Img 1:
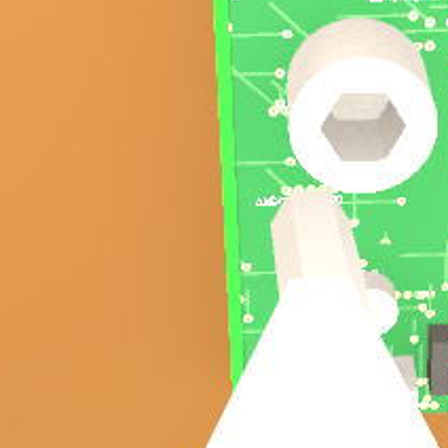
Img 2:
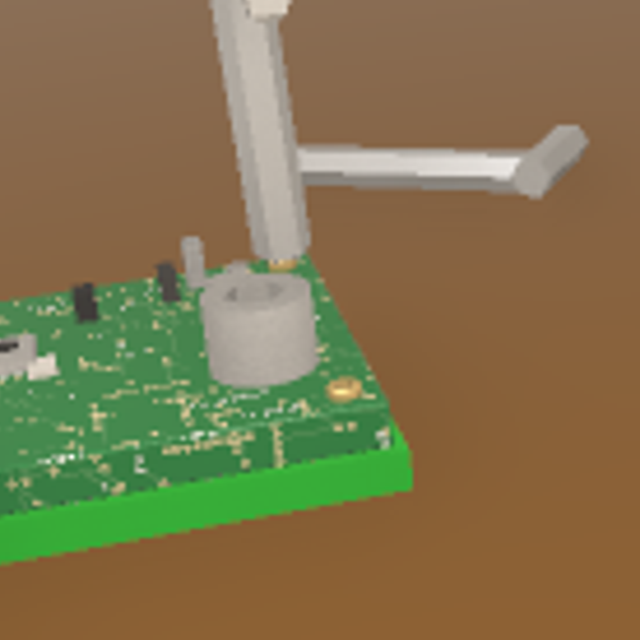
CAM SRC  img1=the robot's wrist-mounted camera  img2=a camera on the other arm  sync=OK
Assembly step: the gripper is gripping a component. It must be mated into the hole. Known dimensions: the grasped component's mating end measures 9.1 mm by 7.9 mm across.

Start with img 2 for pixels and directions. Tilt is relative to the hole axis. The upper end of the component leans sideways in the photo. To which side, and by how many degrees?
Left, 2°
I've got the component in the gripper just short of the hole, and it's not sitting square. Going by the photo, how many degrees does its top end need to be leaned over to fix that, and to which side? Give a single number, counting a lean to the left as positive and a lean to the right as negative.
-2°
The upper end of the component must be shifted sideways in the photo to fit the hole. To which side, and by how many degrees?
Right, 2°
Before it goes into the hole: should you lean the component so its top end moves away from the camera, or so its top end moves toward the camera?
away
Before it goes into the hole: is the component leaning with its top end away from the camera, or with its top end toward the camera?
toward
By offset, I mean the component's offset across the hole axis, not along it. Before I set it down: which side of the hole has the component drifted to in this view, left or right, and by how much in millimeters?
Right, 5.1 millimeters
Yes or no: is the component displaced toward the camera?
No
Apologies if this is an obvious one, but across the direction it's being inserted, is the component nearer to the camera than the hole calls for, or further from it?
further
